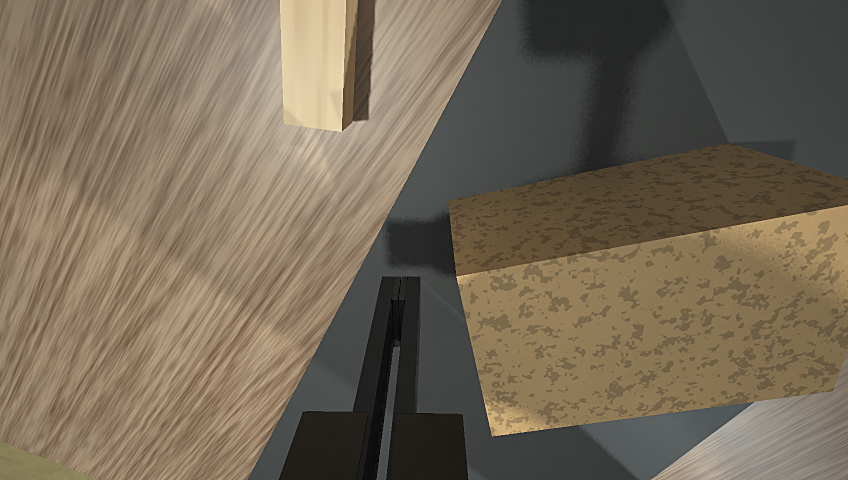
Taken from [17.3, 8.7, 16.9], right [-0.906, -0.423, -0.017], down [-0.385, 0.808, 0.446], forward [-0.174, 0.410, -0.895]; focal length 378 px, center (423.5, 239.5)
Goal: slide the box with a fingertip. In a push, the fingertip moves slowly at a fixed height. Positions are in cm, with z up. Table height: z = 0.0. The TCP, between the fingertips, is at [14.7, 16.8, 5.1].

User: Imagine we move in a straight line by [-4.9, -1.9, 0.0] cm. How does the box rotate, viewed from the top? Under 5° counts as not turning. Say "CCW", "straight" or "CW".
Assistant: straight
